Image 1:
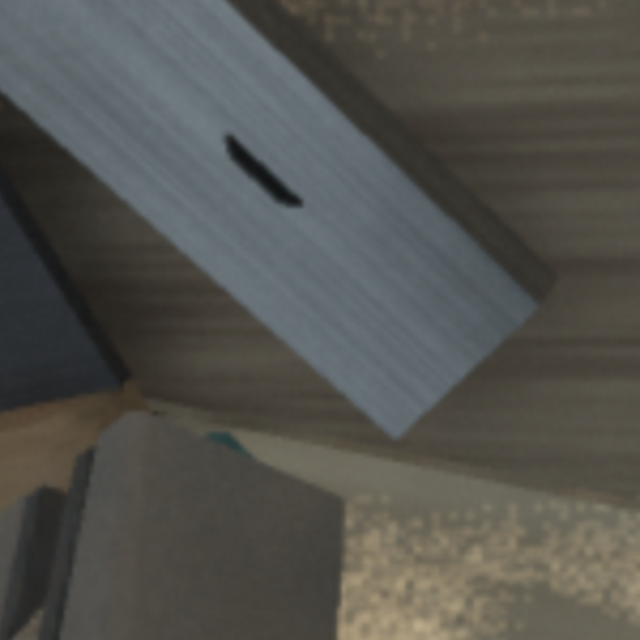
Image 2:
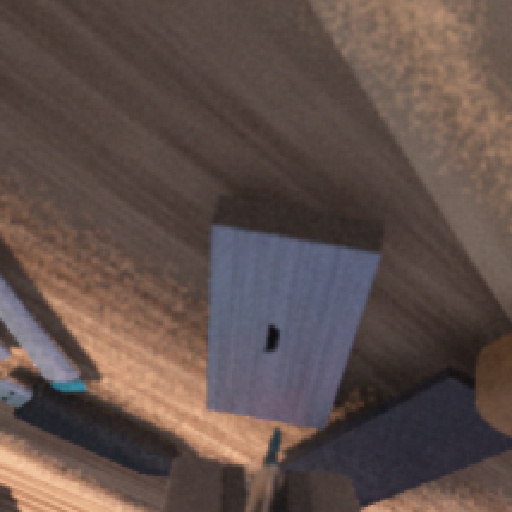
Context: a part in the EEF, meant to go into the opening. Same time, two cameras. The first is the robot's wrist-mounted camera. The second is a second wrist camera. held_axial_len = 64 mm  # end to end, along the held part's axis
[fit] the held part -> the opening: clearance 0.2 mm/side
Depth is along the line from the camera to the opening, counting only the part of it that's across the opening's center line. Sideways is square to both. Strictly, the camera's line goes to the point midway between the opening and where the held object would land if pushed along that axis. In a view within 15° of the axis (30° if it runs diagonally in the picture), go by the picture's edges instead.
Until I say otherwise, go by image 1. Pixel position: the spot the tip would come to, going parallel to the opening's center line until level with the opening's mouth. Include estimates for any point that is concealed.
(372, 311)
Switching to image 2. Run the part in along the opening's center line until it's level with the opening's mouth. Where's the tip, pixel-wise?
(300, 287)
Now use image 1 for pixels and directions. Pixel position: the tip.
(250, 459)
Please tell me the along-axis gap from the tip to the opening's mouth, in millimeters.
23 mm
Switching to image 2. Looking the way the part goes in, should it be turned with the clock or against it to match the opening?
Against it
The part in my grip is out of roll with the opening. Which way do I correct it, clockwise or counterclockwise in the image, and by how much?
Counterclockwise, by 5°.
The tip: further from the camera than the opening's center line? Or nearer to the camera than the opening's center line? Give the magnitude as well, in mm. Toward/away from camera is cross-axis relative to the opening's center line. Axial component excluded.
Nearer, 14 mm
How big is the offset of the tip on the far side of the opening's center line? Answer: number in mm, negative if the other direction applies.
-14
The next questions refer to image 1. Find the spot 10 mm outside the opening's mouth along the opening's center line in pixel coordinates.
(203, 228)
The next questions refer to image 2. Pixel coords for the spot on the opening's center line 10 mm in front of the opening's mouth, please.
(262, 395)
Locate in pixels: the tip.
(275, 435)
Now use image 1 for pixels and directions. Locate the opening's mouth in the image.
(260, 175)
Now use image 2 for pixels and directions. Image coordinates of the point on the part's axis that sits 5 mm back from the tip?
(269, 472)
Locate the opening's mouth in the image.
(272, 339)
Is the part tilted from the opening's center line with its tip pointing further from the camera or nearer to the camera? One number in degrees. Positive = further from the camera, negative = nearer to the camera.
-3
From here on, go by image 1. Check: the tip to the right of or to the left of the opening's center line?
Right
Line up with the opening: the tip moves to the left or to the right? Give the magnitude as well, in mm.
Left, 14 mm
